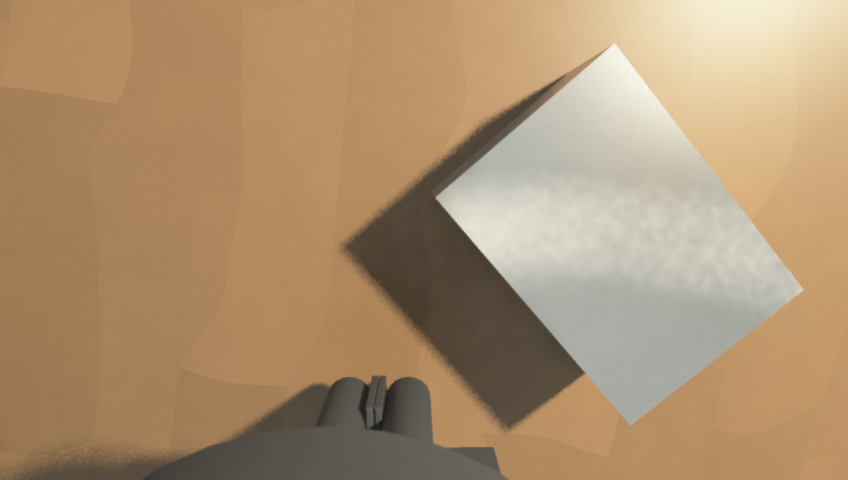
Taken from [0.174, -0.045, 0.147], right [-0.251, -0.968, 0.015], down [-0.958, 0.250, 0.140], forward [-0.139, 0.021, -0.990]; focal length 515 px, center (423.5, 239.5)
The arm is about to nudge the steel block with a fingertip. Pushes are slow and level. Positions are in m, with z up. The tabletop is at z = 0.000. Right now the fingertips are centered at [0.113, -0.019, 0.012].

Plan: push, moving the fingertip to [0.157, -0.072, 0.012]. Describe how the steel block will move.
It slides, and turns clockwise by about 30° (seen from above).

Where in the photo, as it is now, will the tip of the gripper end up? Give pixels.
[531, 205]
